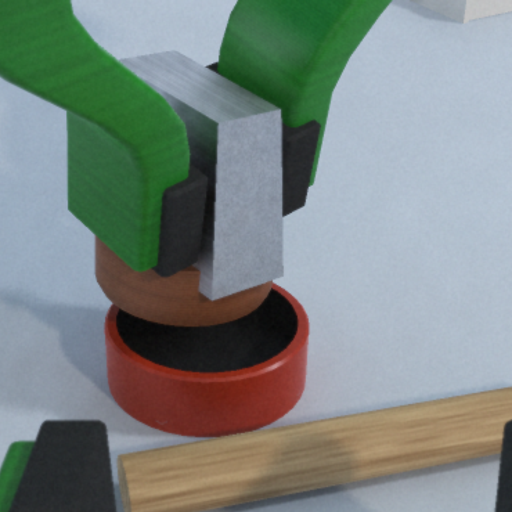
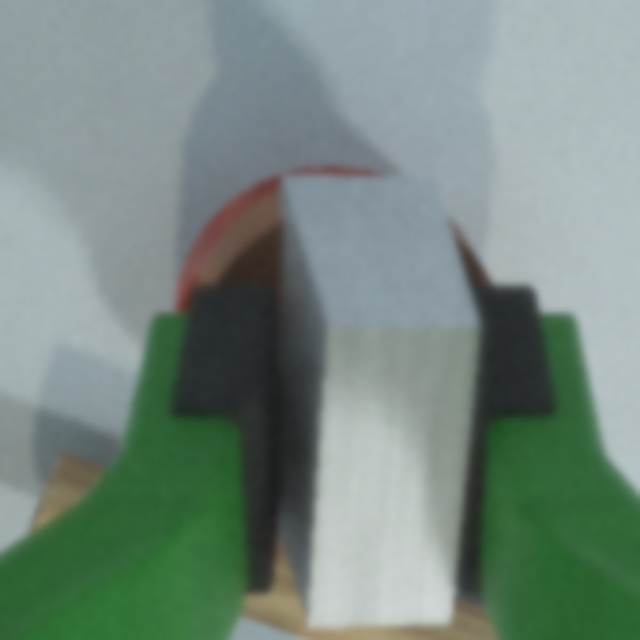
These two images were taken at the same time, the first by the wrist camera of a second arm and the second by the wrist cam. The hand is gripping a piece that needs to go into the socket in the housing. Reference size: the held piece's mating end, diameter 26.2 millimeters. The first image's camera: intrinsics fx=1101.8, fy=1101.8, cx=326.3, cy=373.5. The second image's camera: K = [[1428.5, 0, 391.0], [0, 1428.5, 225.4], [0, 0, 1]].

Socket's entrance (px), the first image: [207, 319]
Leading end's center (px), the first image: [184, 280]
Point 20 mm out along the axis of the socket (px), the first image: [208, 198]
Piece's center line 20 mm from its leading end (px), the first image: [191, 156]
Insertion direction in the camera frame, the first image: [-0.07, 0.81, 0.59]
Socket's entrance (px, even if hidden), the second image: [334, 352]
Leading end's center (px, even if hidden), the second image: [339, 310]
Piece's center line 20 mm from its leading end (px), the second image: [370, 412]
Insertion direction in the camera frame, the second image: [-0.10, -0.31, 0.95]
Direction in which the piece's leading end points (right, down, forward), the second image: [-0.15, -0.33, 0.93]
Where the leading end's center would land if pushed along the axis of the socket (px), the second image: [336, 294]
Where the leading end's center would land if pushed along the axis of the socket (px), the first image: [184, 302]
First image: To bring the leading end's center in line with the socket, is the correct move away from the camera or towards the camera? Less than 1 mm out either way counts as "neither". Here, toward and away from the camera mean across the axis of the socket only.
Towards
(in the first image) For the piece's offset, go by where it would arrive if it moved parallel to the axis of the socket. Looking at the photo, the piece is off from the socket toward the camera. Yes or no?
No
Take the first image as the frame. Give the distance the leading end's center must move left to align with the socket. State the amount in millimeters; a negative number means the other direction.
-3.5
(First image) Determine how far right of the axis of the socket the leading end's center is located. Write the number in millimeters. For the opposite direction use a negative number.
-3.5
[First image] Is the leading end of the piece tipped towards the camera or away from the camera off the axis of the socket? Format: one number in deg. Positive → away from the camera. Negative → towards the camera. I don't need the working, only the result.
-1
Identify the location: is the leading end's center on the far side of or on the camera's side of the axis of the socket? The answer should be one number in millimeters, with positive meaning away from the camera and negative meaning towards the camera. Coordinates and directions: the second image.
-5.6
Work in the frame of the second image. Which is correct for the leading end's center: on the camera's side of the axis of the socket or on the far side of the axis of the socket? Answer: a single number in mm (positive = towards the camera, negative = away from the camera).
5.6
